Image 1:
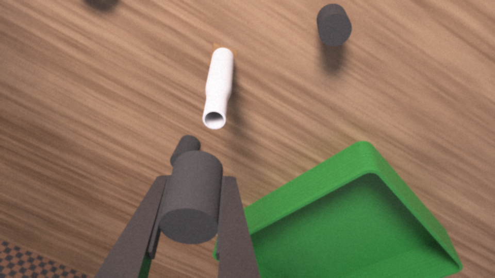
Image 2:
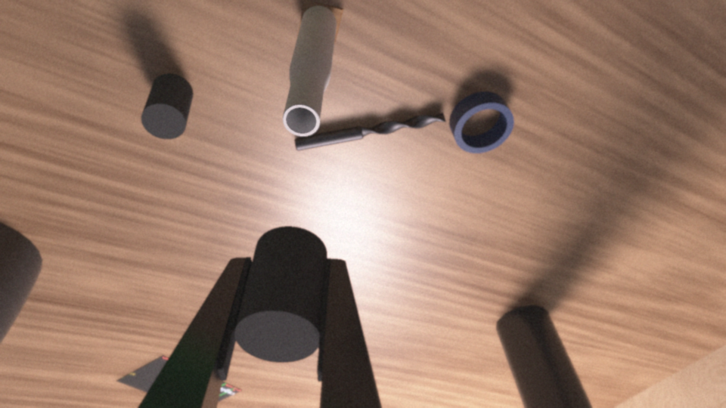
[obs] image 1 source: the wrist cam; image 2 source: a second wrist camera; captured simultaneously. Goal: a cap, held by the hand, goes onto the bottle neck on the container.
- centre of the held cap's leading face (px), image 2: (291, 251)
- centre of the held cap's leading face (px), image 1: (198, 168)
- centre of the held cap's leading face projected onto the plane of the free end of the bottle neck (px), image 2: (308, 144)
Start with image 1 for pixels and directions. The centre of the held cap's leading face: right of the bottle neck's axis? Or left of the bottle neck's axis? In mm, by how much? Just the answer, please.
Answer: 3.2 mm left
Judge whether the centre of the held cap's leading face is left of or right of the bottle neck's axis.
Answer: left
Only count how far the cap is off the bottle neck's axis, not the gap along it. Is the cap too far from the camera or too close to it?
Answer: Too close to the camera, by 8.4 mm.
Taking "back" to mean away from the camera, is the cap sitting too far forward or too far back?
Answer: too far forward
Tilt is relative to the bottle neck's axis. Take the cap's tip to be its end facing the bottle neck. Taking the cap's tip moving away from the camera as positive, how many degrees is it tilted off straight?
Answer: -3°
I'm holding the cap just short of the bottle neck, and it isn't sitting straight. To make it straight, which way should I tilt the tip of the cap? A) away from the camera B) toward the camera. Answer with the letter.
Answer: A
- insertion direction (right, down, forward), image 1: [0.00, -0.59, 0.81]
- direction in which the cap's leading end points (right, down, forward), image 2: [0.00, -0.63, 0.78]
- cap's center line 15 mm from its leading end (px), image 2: (284, 298)
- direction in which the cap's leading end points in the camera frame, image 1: [0.00, -0.63, 0.78]
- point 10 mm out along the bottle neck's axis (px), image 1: (212, 131)
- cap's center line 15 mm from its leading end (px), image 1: (193, 200)
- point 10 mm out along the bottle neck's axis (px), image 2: (297, 139)
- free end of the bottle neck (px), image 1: (214, 119)
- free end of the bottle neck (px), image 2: (301, 120)
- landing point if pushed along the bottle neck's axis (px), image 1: (209, 104)
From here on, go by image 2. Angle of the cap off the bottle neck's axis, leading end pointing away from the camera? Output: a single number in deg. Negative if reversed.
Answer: 3
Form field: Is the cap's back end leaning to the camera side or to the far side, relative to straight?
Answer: The back end leans 3° to the camera side.
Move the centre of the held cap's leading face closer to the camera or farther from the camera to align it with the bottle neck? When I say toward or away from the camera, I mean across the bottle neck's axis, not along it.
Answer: closer
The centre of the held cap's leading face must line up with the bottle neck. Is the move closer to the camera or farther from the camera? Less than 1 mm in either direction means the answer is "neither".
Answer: closer
